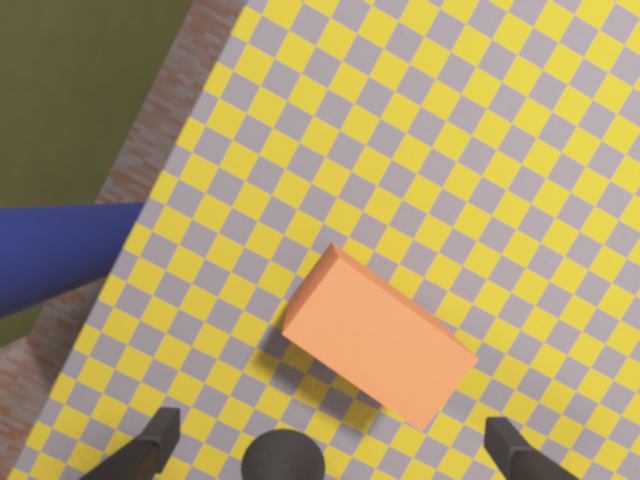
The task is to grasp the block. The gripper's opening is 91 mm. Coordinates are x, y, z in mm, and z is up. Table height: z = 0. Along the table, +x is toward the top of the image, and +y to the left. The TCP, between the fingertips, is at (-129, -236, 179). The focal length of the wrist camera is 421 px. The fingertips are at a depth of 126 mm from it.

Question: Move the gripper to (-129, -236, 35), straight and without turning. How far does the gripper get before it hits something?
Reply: About 103 mm

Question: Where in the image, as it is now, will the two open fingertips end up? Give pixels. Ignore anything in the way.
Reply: (249, 301) and (391, 306)
